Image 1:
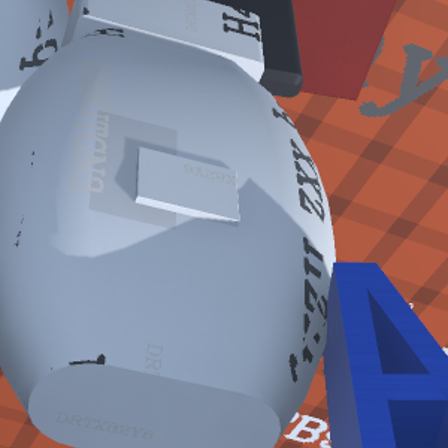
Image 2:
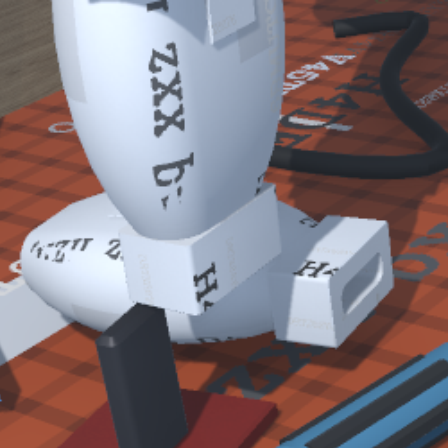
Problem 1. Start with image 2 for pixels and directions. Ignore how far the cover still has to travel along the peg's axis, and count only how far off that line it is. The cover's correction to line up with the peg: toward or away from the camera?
Toward

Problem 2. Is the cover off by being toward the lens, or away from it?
Away from the lens, 9.5 mm.

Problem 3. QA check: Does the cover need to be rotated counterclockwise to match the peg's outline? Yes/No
Yes

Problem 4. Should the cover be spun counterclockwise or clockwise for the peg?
Counterclockwise

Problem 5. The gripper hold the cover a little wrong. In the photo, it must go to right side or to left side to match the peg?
Left side

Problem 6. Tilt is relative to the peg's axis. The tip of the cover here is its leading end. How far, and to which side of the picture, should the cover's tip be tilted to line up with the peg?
2° to the right

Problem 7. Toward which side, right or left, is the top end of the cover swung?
right

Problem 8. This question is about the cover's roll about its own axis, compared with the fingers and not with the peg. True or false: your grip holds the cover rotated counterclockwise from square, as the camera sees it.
False

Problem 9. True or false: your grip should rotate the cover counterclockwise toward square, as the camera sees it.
True

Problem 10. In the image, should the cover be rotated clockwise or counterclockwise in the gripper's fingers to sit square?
counterclockwise
